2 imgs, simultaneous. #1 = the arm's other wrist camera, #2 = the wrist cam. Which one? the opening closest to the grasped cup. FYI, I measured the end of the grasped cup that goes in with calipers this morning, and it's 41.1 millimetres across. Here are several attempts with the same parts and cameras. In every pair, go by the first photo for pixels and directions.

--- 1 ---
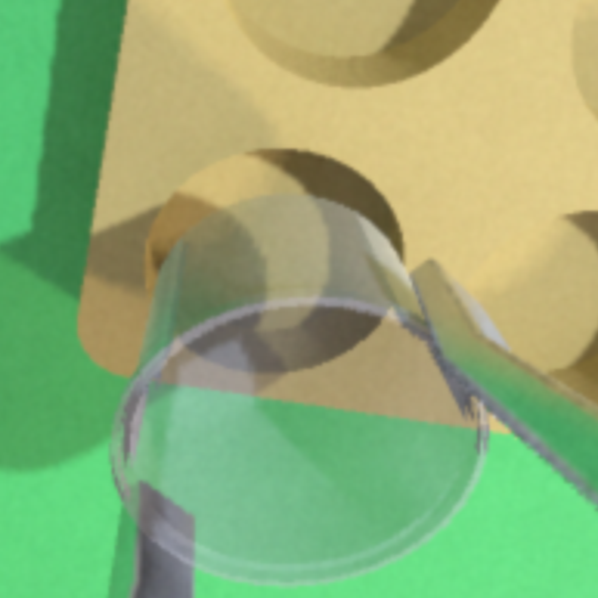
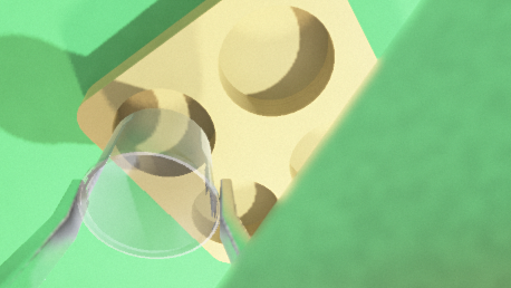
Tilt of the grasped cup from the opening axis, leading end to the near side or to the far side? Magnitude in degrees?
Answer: 0.0°

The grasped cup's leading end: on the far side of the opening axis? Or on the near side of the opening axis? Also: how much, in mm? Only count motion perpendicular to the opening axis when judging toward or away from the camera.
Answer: 0.0 mm

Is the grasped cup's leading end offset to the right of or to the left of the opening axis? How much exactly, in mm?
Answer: 0.0 mm

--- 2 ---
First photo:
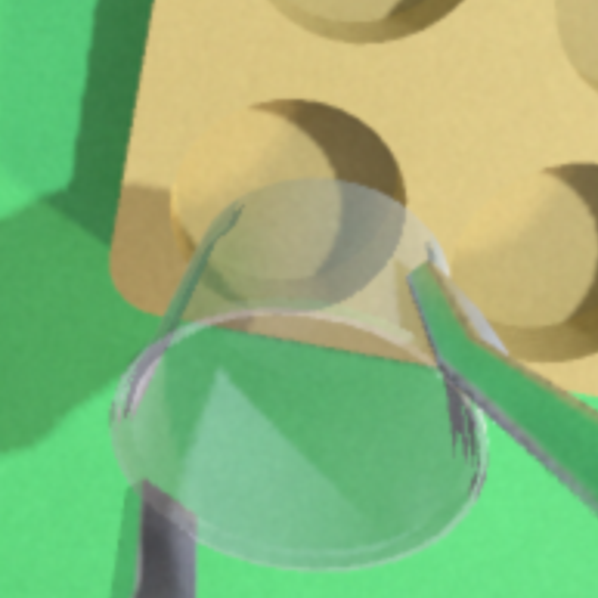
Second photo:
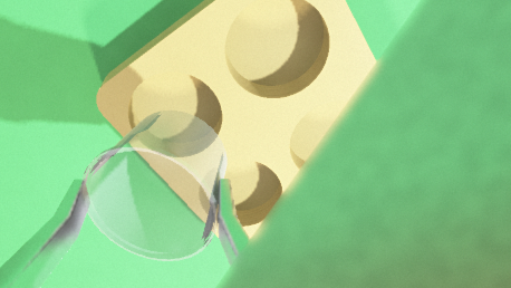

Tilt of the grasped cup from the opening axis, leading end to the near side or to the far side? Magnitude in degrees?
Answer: Near side, 7.3°

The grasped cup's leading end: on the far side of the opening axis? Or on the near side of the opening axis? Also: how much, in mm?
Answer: Near side, 2.6 mm

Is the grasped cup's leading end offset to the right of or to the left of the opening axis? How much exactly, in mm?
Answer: Right, 3.7 mm

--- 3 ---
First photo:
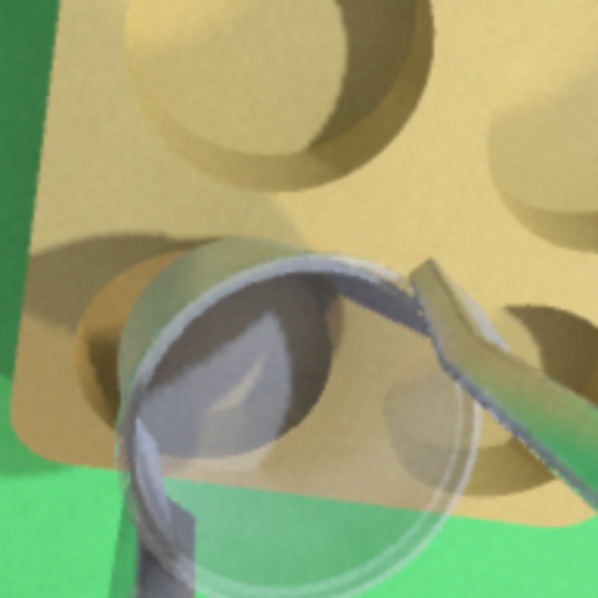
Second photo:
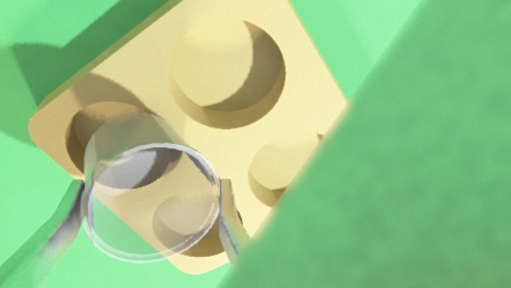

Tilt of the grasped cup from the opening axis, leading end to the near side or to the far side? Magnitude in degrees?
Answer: Far side, 17.6°

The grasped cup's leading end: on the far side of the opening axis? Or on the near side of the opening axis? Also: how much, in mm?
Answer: Near side, 5.5 mm

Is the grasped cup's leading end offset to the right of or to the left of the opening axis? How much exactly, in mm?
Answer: Right, 6.5 mm

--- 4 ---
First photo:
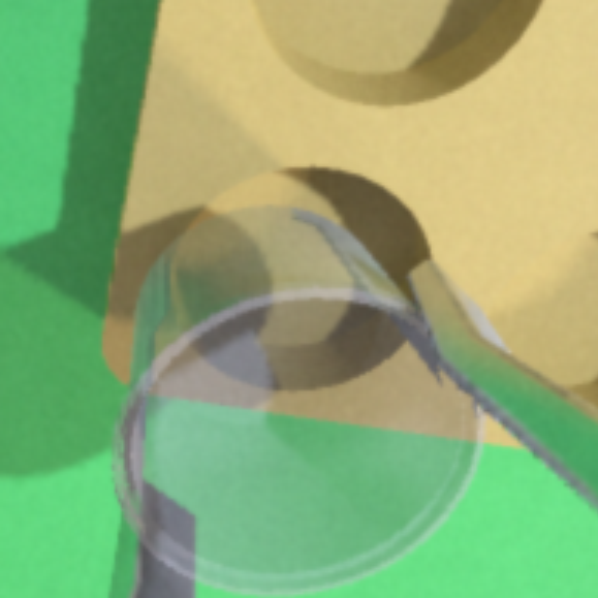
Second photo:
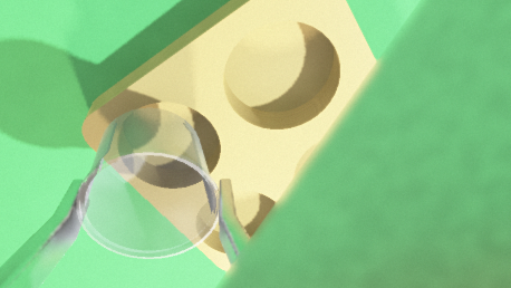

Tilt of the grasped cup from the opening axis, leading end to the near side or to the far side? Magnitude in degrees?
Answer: Far side, 3.6°

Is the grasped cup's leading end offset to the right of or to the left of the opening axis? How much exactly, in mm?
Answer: Left, 7.7 mm

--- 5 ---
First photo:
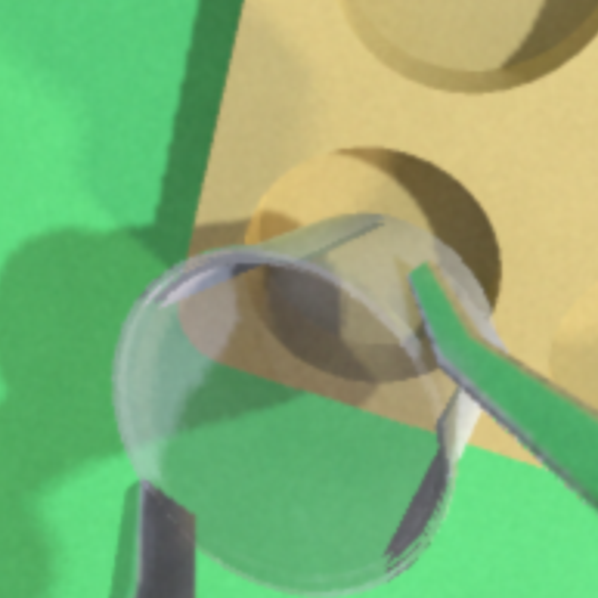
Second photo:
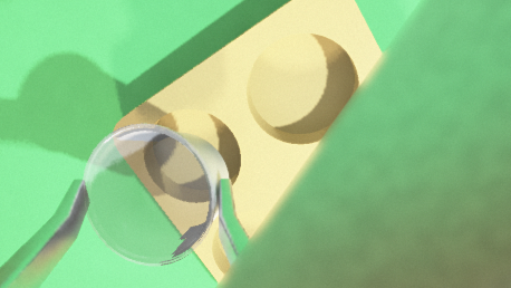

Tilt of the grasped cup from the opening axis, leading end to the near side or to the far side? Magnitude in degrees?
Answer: Far side, 2.8°

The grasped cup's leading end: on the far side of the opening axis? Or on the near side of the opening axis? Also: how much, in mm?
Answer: Far side, 3.3 mm

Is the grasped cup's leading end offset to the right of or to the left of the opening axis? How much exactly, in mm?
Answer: Right, 3.2 mm
